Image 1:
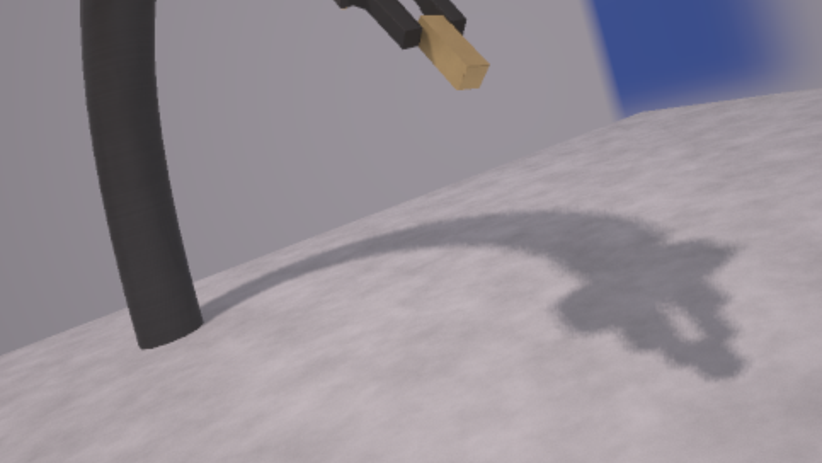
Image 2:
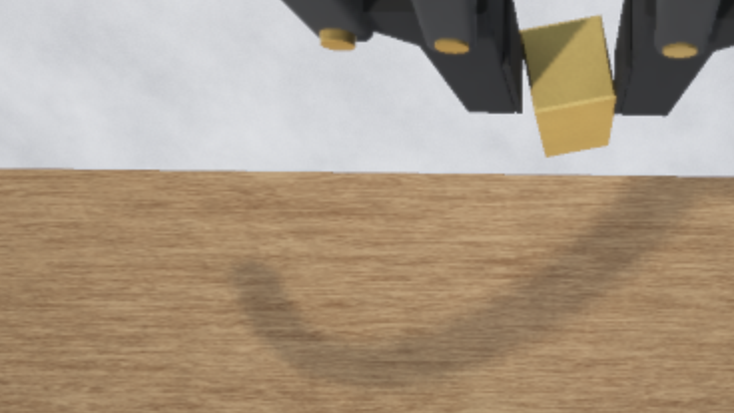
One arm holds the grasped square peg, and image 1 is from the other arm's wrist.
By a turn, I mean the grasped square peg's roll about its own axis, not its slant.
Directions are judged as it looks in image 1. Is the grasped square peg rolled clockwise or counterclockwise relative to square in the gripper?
Clockwise
